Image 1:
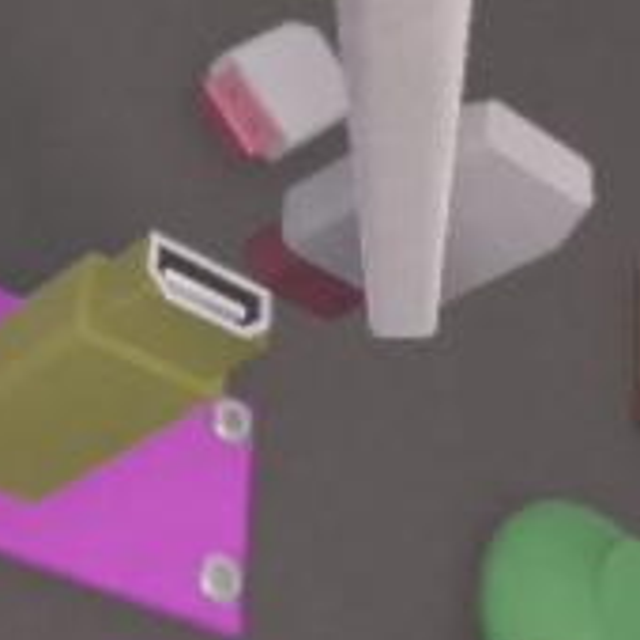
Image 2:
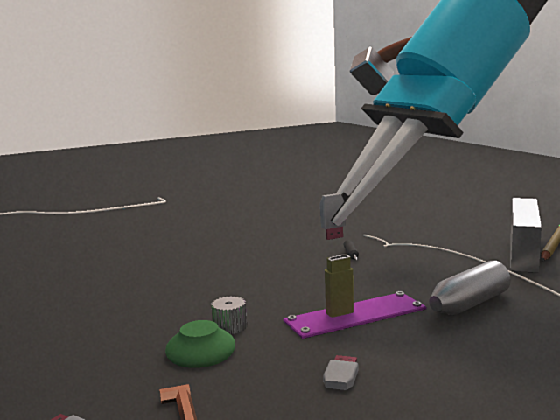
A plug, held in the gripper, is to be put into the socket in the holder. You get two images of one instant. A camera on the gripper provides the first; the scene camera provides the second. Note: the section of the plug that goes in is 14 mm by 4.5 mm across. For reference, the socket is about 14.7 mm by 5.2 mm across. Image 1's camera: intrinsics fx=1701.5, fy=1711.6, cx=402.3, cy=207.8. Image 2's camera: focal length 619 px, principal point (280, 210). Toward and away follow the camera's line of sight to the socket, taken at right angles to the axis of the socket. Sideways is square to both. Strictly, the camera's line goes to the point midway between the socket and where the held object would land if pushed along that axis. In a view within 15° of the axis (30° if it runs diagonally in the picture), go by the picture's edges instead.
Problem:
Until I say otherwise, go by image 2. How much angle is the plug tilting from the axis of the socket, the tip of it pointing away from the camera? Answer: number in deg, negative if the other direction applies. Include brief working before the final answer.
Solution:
If it were straight, the plug would be seen about 73° from end-on
It's seen about 76° from end-on
Its rear end leans 76 - 73 = 3° away from the camera, so its tip points towards the camera
Final answer: -3
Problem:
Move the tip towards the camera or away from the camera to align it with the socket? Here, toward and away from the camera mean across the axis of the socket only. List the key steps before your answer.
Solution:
Image 2: tip at (334, 238), socket at (338, 257)
Image 1: tip at (292, 286), socket at (209, 290)
Let g be the gap along the axis, d the offset away from image 2's camera, and s the offset to the right in image 2
s ≈ -3.0 mm
In image 2 it looks 15.2 mm out along the axis: 0.95 g + 0.33 d = 15.2
In image 1 it looks 7.4 mm out along the axis: 0.75 g - 0.65 d - 0.16 s = 7.4
Solving: g = 14.1 mm, d = 5.6 mm
Final answer: towards
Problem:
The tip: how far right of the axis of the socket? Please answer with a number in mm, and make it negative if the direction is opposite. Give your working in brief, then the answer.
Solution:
Tip at (334, 238), socket at (338, 257)
Gap along the axis ≈ 14.1 mm
Pushed straight in, it lands at (334, 255)
Its miss has a component of 3.9 px left
Scale that way ≈ 1.28 px/mm
Offset = 3.9 / 1.28 = 3.0 mm
Final answer: -3.0
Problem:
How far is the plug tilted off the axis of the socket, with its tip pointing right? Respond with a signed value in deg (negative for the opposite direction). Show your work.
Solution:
Tip at (334, 238)
30 mm back along its center line: (331, 200)
If it were straight, that would be at (333, 200)
The difference has a component of 1.3 px left
At about 1.3 px/mm, that's 1.3 / 1.3 = 1.0 mm
Its rear end leans asin(1.0 / 30) = 2° that way, so its tip points right
Final answer: 2
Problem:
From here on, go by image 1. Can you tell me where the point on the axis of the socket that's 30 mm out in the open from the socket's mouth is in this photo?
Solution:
(399, 168)
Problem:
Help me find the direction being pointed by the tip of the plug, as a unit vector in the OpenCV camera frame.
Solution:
[-0.70, 0.37, 0.61]
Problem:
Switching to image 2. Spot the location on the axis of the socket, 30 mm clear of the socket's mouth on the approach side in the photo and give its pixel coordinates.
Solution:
(337, 220)
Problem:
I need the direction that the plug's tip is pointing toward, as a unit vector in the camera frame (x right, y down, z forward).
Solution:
[0.07, 0.98, 0.19]
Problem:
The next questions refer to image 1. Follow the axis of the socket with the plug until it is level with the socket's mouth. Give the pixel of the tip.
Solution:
(206, 339)
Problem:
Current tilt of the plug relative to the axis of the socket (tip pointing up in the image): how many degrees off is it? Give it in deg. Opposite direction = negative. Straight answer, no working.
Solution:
3
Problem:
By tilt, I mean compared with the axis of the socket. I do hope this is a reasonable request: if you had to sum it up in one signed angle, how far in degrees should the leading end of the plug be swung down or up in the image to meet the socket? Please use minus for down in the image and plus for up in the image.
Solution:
-3°
